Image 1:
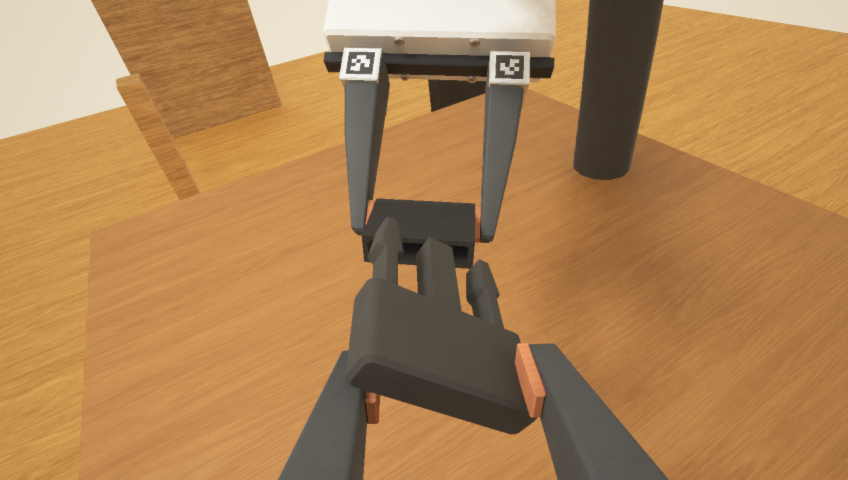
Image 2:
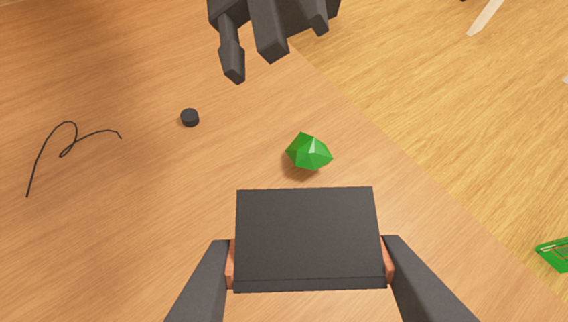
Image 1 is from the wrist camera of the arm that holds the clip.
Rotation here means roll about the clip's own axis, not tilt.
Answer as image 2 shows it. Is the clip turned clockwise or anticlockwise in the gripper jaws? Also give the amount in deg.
anticlockwise, 31.3°
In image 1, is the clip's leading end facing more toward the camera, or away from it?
away
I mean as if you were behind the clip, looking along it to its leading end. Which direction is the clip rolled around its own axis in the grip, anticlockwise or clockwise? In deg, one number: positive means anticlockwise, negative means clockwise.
-31.3
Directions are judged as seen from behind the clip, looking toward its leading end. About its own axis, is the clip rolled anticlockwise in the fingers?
no
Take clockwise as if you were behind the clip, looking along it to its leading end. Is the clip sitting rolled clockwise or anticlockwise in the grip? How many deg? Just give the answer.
clockwise, 31.3°
